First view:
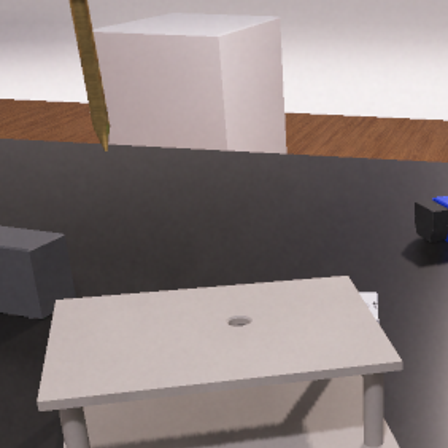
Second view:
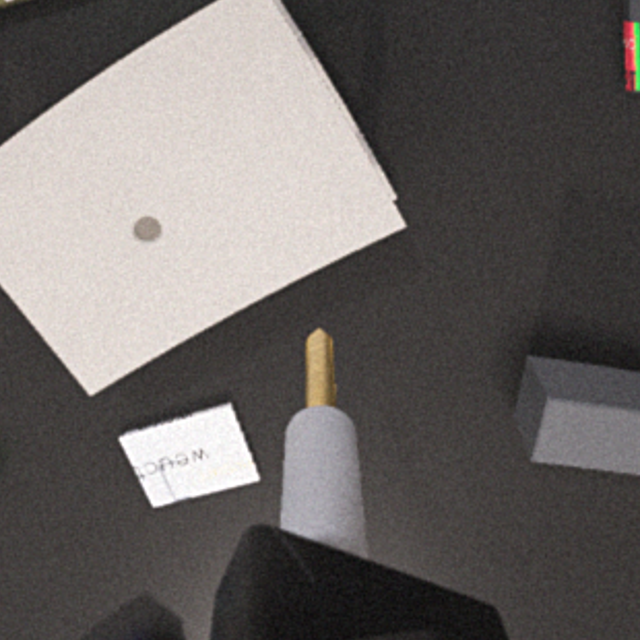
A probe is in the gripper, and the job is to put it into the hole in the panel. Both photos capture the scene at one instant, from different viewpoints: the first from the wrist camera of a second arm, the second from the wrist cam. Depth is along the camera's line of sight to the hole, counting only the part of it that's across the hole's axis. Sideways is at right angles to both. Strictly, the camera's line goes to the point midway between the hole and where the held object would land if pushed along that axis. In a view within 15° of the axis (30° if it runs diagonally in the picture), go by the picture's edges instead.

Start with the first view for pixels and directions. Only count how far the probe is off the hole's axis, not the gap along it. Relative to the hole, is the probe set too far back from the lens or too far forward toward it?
Too far back from the lens, 23.1 mm.
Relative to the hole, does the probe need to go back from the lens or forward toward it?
Forward toward the lens, 23.1 mm.
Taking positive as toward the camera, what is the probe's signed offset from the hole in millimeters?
-23.1 mm
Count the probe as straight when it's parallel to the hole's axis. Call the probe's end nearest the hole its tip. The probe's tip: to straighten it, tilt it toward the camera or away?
Toward, by 2°.
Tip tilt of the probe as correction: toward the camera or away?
As correction, the tip should be tilted 2° toward the camera.
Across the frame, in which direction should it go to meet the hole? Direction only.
right
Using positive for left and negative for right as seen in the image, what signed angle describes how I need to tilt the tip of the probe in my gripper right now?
2°
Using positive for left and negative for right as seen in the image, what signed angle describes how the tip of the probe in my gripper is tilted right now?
-2°
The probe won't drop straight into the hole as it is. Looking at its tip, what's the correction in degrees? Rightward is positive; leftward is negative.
-2°
